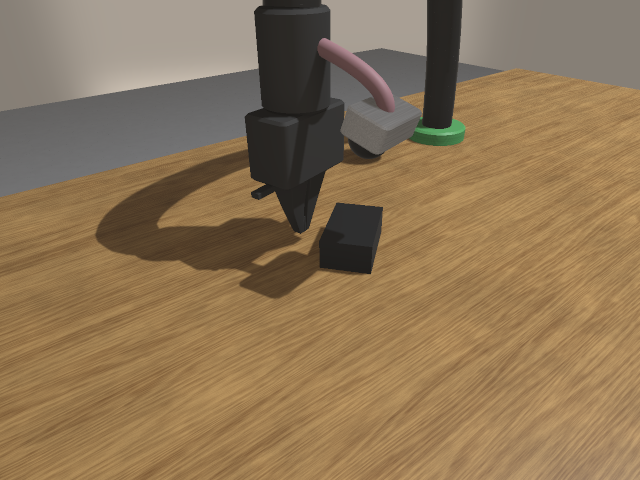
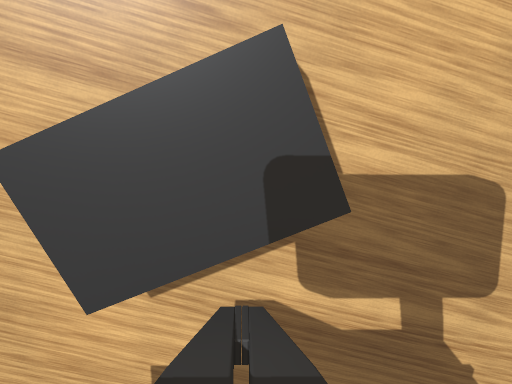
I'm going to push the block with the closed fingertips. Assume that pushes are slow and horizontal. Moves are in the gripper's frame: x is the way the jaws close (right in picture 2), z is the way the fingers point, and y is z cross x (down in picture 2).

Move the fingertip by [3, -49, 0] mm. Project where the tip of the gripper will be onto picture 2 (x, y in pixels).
[254, 178]

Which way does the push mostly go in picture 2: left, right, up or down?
up

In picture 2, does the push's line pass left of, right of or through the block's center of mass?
Right of it

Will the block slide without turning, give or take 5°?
No

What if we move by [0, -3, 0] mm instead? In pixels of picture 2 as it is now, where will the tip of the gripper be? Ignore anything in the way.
[241, 308]

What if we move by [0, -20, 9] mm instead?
[242, 249]

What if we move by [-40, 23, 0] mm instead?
[126, 374]

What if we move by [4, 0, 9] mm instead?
[252, 302]

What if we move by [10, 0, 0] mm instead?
[271, 316]

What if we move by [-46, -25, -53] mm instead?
[0, 374]
